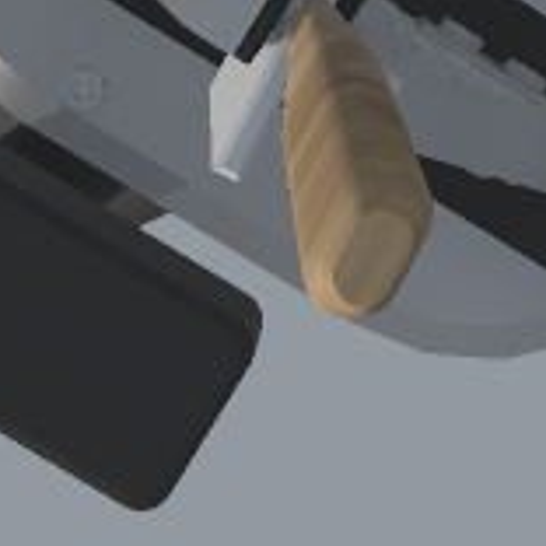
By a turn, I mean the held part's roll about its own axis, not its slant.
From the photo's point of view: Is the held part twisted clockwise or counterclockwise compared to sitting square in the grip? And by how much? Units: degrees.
3° counterclockwise
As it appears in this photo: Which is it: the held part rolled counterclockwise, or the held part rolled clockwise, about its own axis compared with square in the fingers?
Counterclockwise
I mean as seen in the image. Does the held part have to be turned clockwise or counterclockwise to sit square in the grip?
Clockwise
